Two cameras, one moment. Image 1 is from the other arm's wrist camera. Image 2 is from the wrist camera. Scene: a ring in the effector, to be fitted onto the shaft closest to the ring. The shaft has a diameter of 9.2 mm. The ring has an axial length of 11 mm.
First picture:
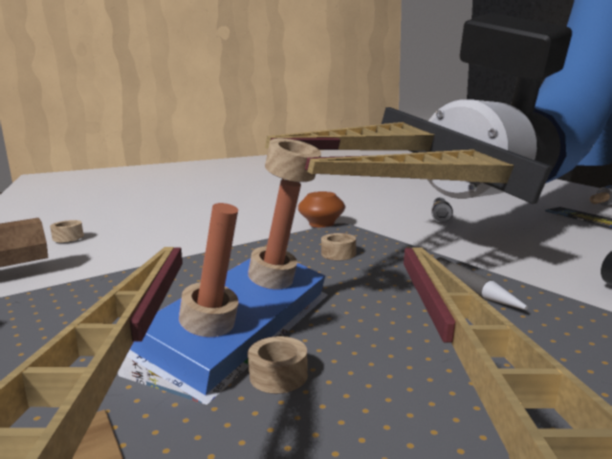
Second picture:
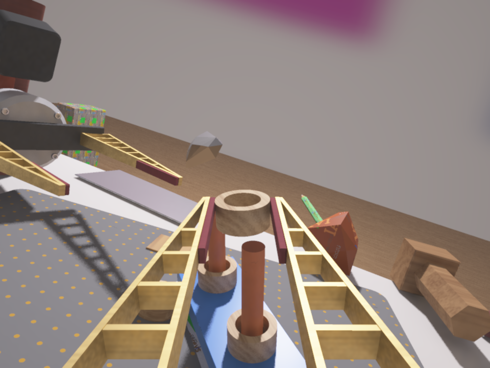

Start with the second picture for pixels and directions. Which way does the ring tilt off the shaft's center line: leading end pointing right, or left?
right

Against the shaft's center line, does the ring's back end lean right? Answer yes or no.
no

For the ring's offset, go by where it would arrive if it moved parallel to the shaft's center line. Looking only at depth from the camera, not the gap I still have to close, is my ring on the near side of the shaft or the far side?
It's on the far side.

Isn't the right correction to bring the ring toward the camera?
Yes

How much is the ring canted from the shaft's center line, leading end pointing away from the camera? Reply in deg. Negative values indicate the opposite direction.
-0.2

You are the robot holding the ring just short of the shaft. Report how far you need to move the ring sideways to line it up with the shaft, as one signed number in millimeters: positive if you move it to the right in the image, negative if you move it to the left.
+4.0 mm

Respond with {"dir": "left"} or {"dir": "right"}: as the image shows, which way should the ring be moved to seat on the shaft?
{"dir": "right"}
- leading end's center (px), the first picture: (289, 171)
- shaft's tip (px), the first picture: (291, 182)
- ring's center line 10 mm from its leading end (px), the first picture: (295, 148)
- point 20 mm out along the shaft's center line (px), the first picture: (300, 137)
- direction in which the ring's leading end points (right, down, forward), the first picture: [-0.23, 0.88, 0.42]
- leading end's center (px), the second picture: (243, 224)
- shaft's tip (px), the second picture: (253, 246)
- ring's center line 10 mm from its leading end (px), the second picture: (242, 200)
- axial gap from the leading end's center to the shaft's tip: 6.6 mm
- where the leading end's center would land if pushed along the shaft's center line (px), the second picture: (243, 239)
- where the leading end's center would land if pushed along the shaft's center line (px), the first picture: (286, 186)
